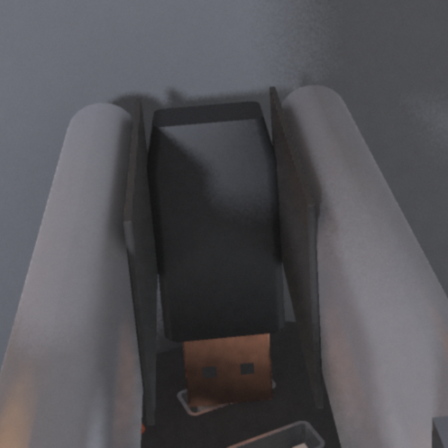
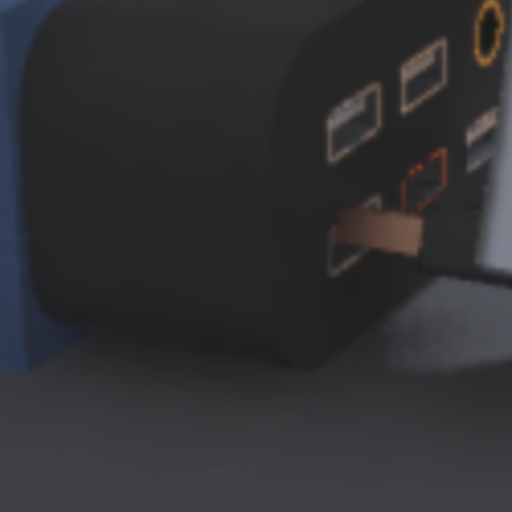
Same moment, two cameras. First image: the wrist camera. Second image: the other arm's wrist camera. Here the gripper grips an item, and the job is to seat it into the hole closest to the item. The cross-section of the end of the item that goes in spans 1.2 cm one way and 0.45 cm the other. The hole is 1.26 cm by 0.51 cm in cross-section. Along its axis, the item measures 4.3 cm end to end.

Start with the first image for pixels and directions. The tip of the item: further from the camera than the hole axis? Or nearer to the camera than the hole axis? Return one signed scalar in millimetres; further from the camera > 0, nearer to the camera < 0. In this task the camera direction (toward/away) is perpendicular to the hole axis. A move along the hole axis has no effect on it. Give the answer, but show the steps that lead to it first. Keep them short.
The first image: tip at (230, 394), hole at (226, 390)
The second image: tip at (355, 224), hole at (354, 235)
Let g be the gap along the axis, d the offset away from the first image's camera, and s the offset to the right in the first image
s ≈ 0.5 mm
In the first image it looks -0.6 mm out along the axis: 0.8 g + 0.59 d = -0.6
In the second image it looks -1.3 mm across the axis (down is positive): 1.0 d + 0.04 s = -1.3
Solving: g = 0.2 mm, d = -1.3 mm
So: -1.3
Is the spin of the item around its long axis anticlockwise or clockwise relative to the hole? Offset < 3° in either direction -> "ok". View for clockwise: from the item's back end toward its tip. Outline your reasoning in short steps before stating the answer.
Across its tip, its midline runs from (188, 398) to (271, 390)
Matched to the hole, that would run from (191, 407) to (267, 381)
So it's rolled about 21° clockwise
So: Clockwise
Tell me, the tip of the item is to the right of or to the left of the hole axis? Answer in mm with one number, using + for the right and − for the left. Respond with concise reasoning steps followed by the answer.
Tip at (230, 394), hole at (226, 390)
Gap along the axis ≈ 0.2 mm
Pushed straight in, it lands at (230, 395)
Its miss has a component of 3.2 px to the right
Scale that way ≈ 6.94 px/mm
Offset = 3.2 / 6.94 = 0.5 mm
So: 0.5
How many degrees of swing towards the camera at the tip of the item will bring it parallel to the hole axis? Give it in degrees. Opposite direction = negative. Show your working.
Tip at (230, 394)
30 mm back along its center line: (214, 206)
If it were straight, that would be at (214, 206)
The difference has a component of 0.0 px further from the camera
At about 3.29 px/mm, that's 0.0 / 3.29 = 0.0 mm
Its back end leans asin(0.0 / 30) = 0° that way
So: 0
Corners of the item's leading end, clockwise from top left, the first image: (188, 389), (270, 380), (273, 400), (188, 408)
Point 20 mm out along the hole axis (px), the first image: (216, 268)
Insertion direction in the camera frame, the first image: [0.06, 0.94, 0.34]
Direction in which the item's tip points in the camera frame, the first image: [0.06, 0.94, 0.34]
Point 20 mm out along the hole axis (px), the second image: (505, 260)
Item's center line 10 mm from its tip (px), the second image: (430, 237)
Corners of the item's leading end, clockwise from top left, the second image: (337, 204), (378, 208), (373, 244), (332, 242)
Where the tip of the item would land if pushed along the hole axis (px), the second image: (354, 224)
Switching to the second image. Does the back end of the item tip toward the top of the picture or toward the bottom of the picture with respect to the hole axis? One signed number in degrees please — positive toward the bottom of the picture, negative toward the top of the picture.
0
